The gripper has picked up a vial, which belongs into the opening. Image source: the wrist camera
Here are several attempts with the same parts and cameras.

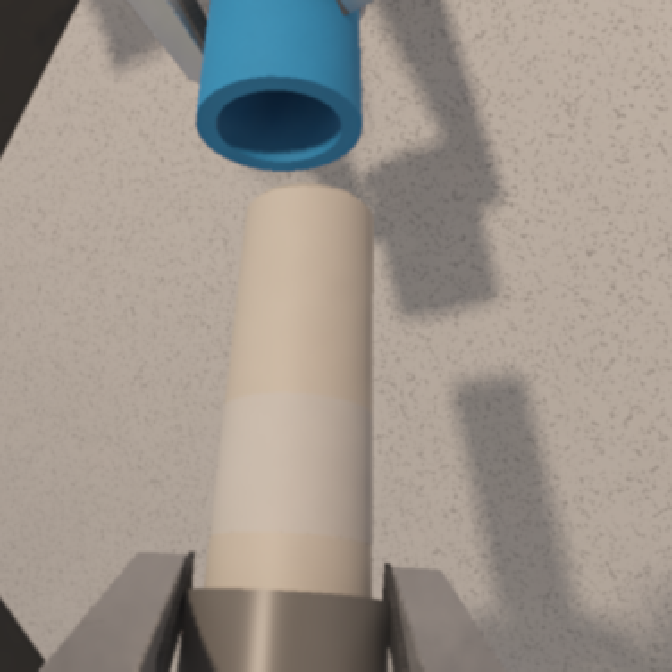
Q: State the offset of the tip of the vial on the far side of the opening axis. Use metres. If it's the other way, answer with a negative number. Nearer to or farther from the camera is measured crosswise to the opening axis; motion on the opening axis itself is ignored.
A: -0.0005
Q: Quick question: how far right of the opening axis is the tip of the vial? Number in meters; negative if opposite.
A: 0.0051
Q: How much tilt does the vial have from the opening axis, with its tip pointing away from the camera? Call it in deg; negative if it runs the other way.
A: 0
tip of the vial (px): x=310, y=212
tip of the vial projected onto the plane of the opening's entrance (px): x=311, y=127

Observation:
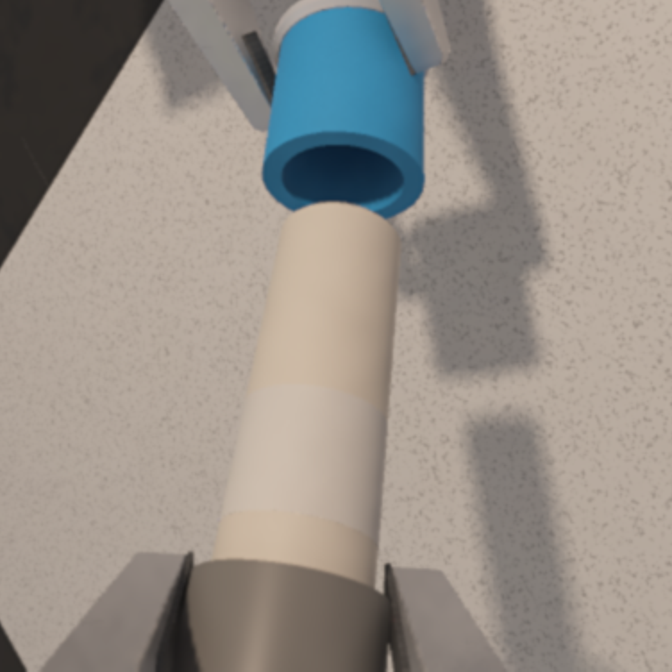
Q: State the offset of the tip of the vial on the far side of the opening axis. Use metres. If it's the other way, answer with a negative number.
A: 0.0002
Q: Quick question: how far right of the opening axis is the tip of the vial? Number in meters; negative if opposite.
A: 0.0004
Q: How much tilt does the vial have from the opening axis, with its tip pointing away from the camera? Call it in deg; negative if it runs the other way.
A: 5
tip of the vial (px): x=341, y=236
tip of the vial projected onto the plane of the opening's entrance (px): x=345, y=182

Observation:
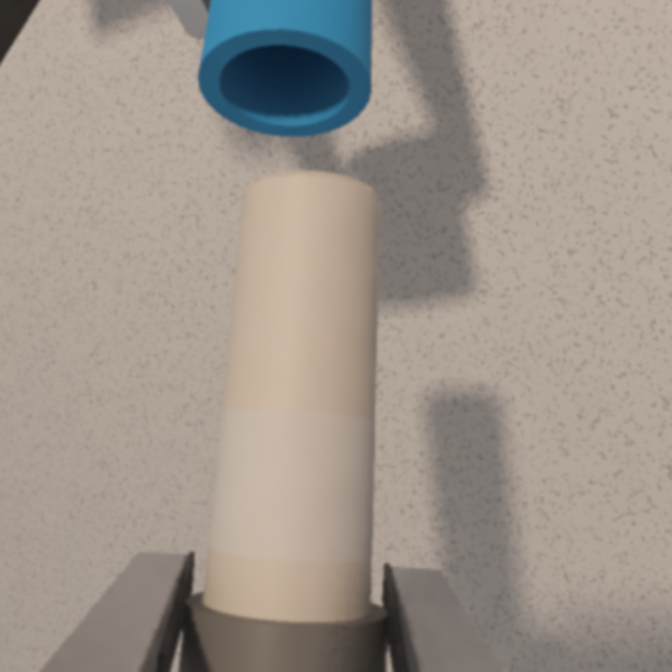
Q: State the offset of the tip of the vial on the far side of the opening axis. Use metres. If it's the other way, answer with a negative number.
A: -0.0018
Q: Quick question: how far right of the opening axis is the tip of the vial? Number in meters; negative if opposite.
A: 0.0050
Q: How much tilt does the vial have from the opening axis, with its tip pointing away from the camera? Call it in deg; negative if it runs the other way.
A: -11
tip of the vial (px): x=312, y=192
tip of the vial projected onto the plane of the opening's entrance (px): x=318, y=83

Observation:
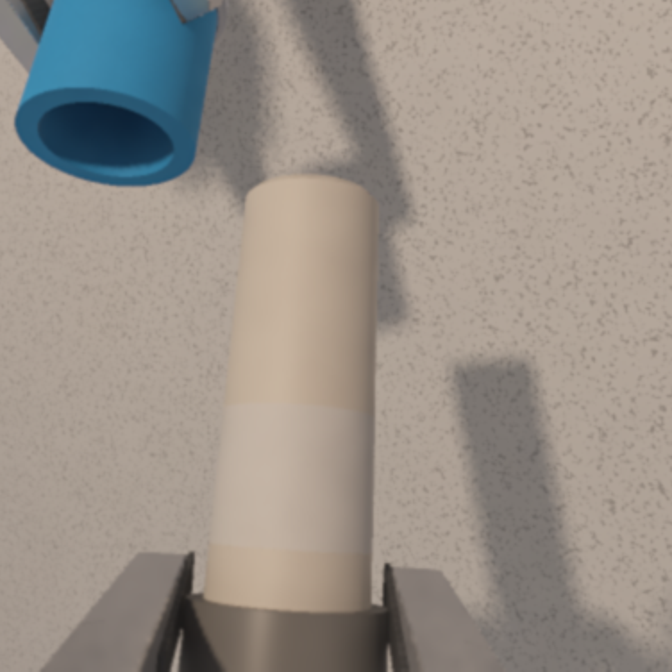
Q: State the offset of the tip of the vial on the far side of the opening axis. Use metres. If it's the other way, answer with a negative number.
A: -0.0069
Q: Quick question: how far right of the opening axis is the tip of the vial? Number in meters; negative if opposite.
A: 0.0299
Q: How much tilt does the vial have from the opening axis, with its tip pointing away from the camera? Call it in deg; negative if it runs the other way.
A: -7
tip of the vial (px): x=312, y=198
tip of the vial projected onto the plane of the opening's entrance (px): x=315, y=147

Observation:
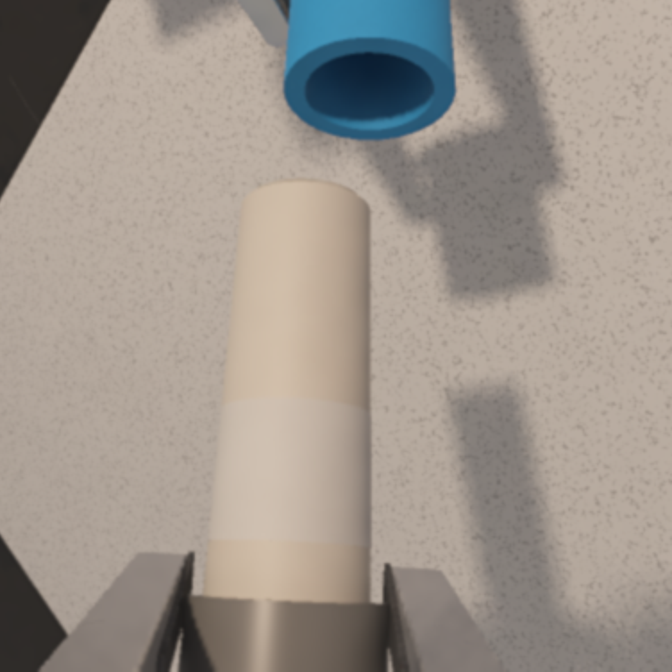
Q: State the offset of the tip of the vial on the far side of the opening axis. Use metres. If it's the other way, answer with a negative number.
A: 0.0025
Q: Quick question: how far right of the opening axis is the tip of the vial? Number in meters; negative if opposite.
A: -0.0087
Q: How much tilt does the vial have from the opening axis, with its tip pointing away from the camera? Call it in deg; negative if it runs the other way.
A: -2
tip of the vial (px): x=306, y=205
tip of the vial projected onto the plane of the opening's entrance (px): x=312, y=101
